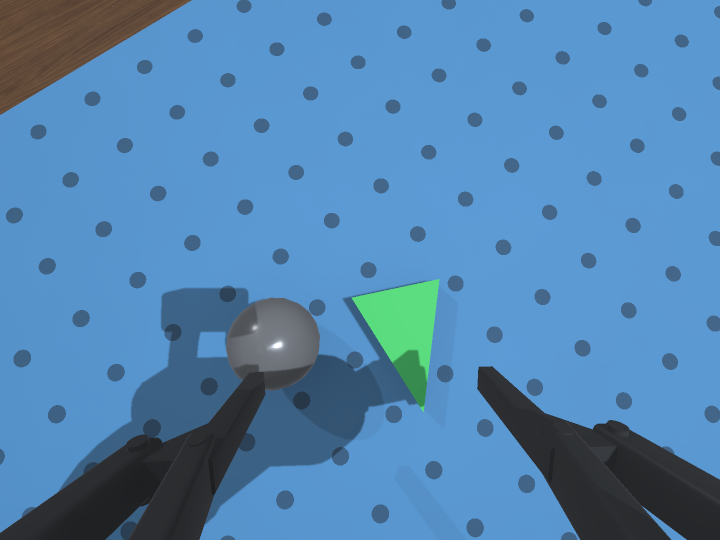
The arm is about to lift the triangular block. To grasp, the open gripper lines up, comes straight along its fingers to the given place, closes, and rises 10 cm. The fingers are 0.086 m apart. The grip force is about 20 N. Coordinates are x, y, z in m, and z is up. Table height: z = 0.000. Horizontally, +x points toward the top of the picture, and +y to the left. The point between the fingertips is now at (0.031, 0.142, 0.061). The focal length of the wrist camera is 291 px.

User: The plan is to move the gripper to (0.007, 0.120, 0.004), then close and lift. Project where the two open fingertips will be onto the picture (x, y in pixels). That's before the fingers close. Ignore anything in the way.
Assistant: (329, 398) and (474, 394)

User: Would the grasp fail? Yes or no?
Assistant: No

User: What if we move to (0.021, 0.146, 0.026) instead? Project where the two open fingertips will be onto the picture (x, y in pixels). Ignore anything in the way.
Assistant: (276, 386) and (442, 381)

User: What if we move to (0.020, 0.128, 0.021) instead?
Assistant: (313, 383) and (472, 379)

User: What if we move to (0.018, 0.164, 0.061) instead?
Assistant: (207, 419) and (424, 413)

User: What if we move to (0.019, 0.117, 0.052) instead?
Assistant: (329, 406) and (526, 400)

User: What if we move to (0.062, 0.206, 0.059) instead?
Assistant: (113, 306) and (321, 302)

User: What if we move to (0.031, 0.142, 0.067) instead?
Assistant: (260, 388) and (484, 382)

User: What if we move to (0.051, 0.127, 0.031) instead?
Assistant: (313, 327) and (480, 324)

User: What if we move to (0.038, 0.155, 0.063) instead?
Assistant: (230, 368) and (447, 363)
